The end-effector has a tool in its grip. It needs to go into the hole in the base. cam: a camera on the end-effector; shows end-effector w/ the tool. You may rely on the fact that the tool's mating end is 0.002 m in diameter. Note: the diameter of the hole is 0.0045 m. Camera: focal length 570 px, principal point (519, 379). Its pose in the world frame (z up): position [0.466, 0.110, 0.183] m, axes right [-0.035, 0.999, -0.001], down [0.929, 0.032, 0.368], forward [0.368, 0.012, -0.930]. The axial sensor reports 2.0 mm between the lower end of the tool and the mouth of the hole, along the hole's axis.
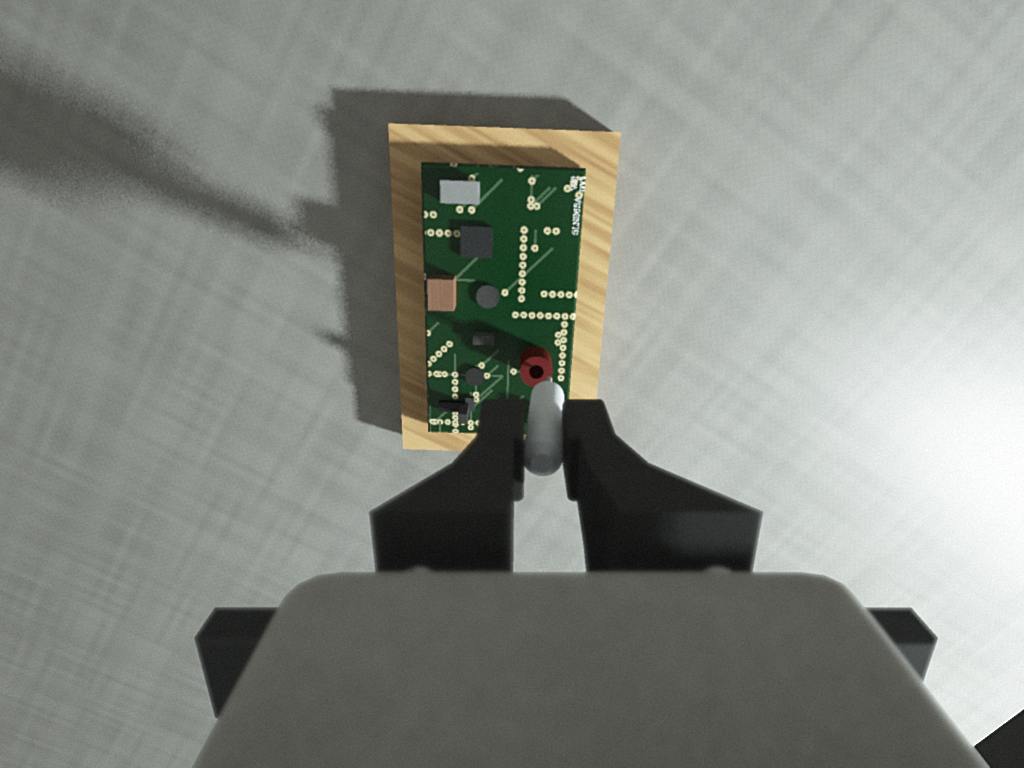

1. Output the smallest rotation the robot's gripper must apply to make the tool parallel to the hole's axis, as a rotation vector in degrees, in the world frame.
[-4, 0, 0]
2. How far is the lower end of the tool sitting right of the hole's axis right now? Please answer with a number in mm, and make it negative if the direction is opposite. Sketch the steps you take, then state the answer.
Tip at (548, 375), hole at (536, 372)
Gap along the axis ≈ 2.0 mm
Pushed straight in, it lands at (548, 373)
Its miss has a component of 12.2 px right
Scale that way ≈ 3.38 px/mm
Offset = 12.2 / 3.38 = 3.6 mm
Final answer: 3.6
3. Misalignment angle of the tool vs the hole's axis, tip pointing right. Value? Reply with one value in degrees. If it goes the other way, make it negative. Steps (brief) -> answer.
Tip at (548, 375)
50 mm back along its center line: (542, 461)
If it were straight, that would be at (560, 461)
The difference has a component of 18.3 px left
At about 4.74 px/mm, that's 18.3 / 4.74 = 3.9 mm
Its rear end leans asin(3.9 / 50) = 4° that way, so its tip points right
Final answer: 4
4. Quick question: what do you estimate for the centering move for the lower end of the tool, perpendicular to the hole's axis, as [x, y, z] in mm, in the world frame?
[-0.3, -3.7, 0.0]
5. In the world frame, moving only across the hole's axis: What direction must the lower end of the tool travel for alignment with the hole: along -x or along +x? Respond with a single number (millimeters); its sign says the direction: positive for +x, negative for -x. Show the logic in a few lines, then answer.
Move right ≈ -3.6 mm, along [-0.15, 0.99, 0.00]
Move farther from the camera ≈ -0.8 mm, along [0.99, 0.15, 0.00]
x: -3.6 × -0.15 + -0.8 × 0.99 = -0.3 mm
Final answer: -0.3
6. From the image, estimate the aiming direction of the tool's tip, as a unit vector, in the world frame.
[-0.01, 0.08, -1.00]
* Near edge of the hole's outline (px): (535, 365)
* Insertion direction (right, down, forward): [0.00, -0.37, 0.93]
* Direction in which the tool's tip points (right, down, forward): [0.08, -0.37, 0.93]
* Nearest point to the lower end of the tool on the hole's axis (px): (536, 374)
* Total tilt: 4°
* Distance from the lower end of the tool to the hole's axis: 3.7 mm
